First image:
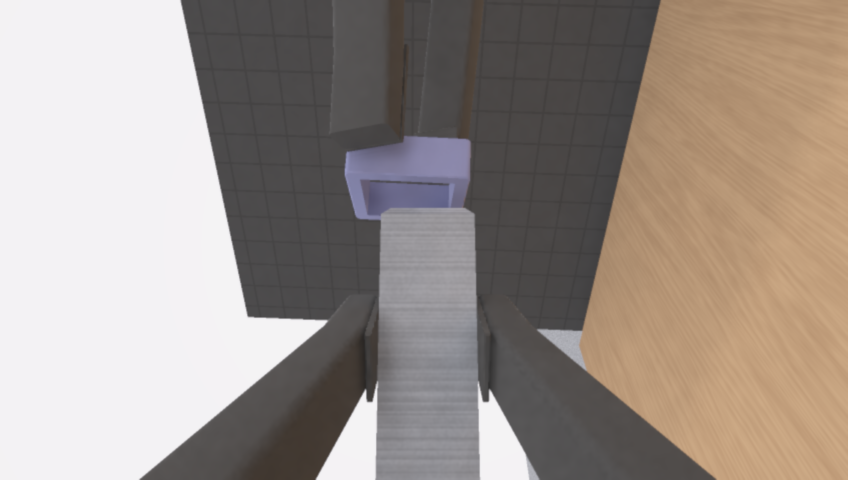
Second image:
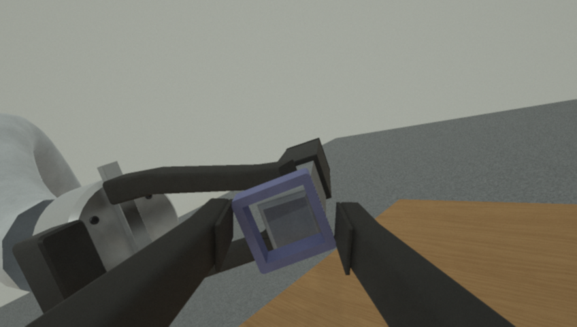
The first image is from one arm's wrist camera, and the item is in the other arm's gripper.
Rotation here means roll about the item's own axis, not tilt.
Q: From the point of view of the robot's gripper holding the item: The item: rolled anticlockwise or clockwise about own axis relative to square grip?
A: Anticlockwise
